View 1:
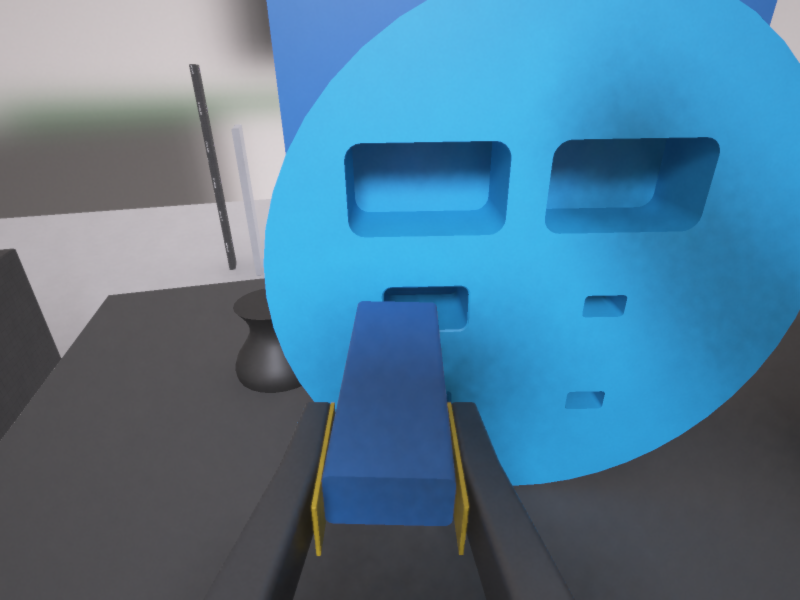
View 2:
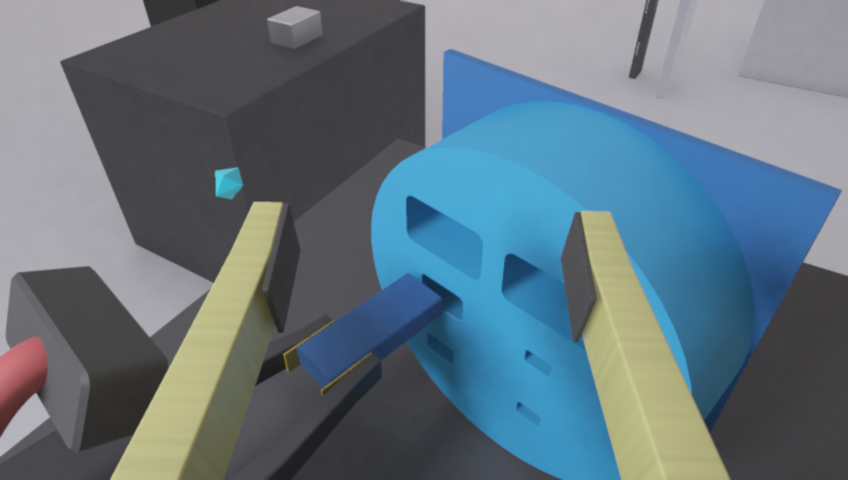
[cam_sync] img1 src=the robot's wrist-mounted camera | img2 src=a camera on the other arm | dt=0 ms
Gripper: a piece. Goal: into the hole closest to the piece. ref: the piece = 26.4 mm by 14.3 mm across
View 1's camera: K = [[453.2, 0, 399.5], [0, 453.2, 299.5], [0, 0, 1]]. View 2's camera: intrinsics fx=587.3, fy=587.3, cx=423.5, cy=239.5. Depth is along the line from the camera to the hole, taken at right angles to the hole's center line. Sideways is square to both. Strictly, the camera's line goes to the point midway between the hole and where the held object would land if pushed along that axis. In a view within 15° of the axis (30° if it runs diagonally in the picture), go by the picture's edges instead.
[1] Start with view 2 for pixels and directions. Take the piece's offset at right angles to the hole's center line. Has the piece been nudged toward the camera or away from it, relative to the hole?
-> Away from it
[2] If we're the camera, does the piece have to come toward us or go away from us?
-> toward us
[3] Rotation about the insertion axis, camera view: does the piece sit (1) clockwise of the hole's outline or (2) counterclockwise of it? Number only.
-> 1
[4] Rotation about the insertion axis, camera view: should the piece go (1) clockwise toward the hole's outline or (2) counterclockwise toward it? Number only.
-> 2
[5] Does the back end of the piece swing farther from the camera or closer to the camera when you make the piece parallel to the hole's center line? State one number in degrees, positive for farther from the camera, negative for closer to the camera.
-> -3
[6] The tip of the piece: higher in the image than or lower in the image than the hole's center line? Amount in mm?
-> higher, 6.7 mm
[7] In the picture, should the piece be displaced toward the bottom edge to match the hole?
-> Yes
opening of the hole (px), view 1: (426, 309)
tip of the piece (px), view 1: (397, 320)
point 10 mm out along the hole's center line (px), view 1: (428, 324)
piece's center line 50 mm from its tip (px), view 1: (392, 427)
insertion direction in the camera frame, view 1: [-0.01, -0.45, 0.89]
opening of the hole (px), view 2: (441, 297)
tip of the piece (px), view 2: (424, 293)
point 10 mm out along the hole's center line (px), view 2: (427, 307)
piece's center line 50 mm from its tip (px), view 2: (349, 347)
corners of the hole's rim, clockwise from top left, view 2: (421, 272), (462, 300), (461, 322), (421, 295)
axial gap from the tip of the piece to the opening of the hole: 2.3 mm
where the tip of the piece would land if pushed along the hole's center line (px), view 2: (427, 291)
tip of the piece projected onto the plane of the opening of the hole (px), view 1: (396, 316)
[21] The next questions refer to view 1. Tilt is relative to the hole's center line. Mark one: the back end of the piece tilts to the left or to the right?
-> left
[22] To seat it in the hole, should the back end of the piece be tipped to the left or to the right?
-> right
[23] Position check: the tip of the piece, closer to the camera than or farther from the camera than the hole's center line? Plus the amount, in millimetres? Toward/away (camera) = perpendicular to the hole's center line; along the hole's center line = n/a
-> farther, 1.9 mm
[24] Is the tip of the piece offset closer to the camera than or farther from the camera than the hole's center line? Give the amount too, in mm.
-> farther, 1.9 mm
